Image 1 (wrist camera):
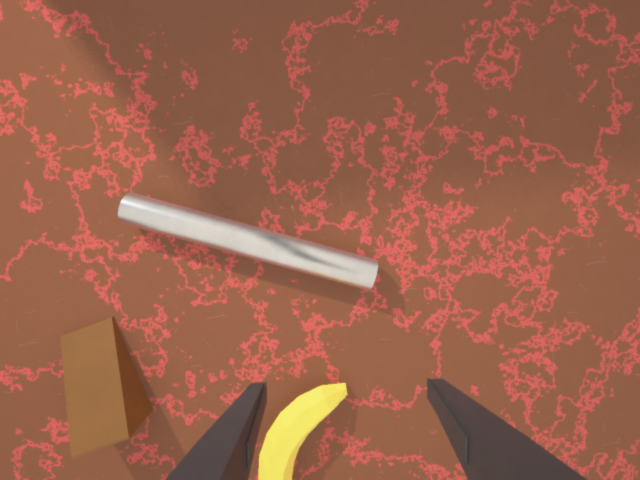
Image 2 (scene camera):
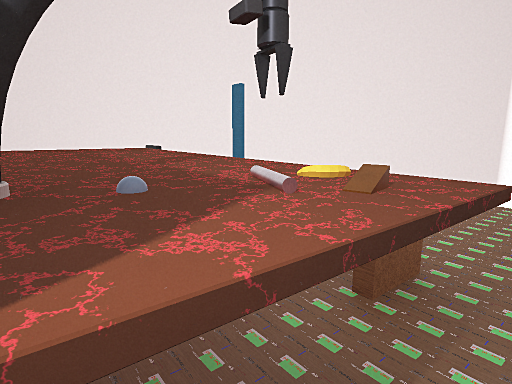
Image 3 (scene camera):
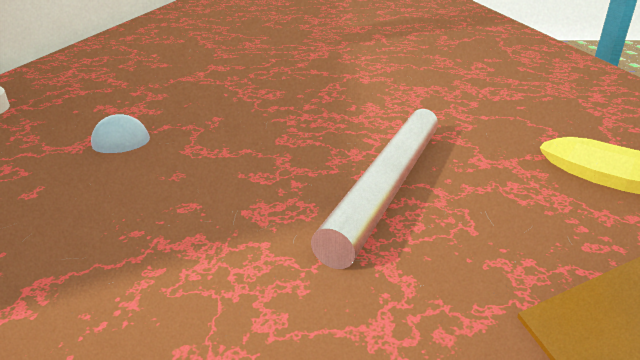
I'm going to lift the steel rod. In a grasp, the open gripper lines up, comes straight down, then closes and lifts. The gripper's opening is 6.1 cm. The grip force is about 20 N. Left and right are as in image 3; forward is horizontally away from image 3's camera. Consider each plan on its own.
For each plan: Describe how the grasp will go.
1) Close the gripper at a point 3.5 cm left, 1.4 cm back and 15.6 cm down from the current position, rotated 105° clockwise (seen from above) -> It swings in the fingers, since they grip too far from its center of mass.
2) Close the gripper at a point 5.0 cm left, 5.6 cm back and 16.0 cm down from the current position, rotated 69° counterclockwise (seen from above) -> It's held firmly, and lifts cleanly.
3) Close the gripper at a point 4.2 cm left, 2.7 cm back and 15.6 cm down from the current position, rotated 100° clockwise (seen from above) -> It swings in the fingers, since they grip too far from its center of mass.
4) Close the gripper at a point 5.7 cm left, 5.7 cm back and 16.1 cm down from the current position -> A finger hits the steel rod on the way in.
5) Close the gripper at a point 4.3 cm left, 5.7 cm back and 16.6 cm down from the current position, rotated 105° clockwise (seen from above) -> It's held firmly, and lifts cleanly.
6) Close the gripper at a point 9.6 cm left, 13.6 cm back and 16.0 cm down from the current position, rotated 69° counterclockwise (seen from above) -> It swings in the fingers, since they grip too far from its center of mass.
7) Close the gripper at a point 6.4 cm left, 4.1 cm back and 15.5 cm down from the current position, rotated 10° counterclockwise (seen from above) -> A finger hits the steel rod on the way in.
